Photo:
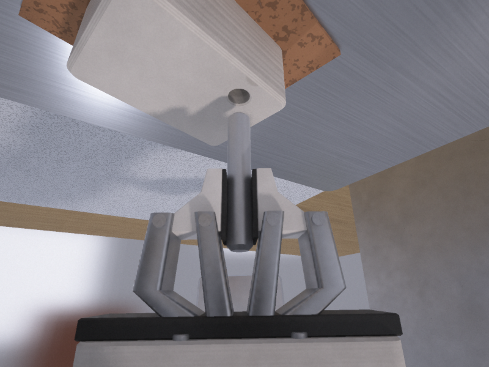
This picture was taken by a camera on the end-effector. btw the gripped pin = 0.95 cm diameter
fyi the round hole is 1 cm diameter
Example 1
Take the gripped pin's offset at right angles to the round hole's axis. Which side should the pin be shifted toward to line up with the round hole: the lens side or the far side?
the far side

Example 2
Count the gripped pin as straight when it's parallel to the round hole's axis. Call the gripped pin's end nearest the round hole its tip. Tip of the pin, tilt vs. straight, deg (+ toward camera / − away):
3°

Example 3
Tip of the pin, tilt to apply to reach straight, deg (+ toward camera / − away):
-3°
